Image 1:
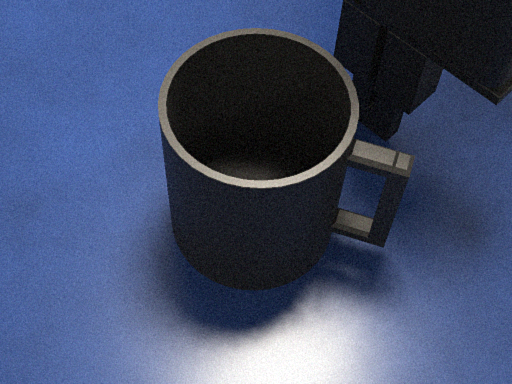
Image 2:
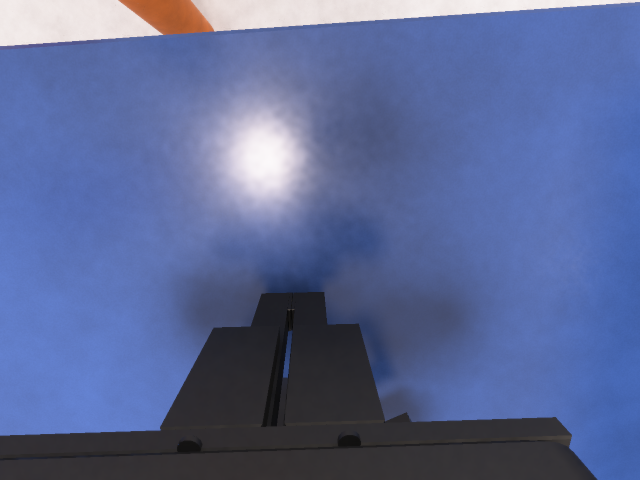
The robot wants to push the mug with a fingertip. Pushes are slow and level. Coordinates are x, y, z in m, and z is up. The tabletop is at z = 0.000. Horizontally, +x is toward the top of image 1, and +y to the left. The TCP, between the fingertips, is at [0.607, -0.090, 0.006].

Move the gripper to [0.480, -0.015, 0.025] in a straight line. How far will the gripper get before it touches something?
About 0.037 m
